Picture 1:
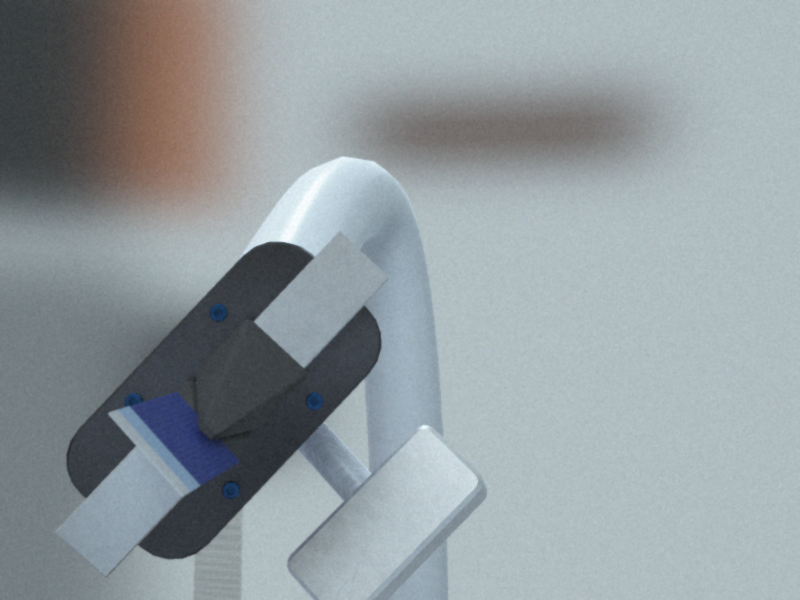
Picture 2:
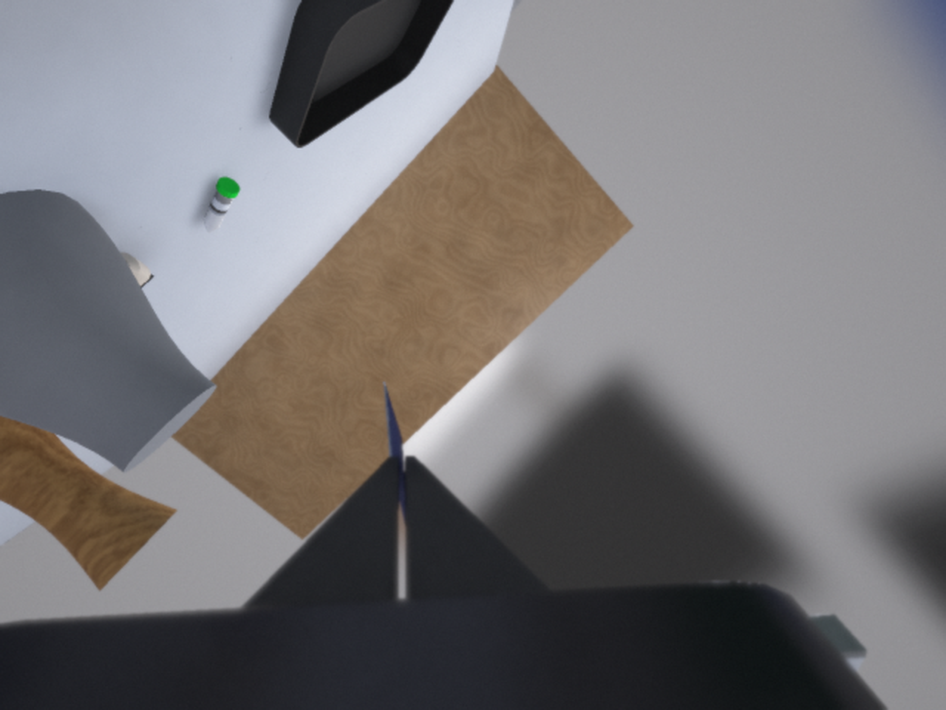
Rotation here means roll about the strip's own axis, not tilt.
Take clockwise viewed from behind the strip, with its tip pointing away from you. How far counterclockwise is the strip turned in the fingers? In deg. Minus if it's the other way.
4

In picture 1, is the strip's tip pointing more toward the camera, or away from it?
Toward
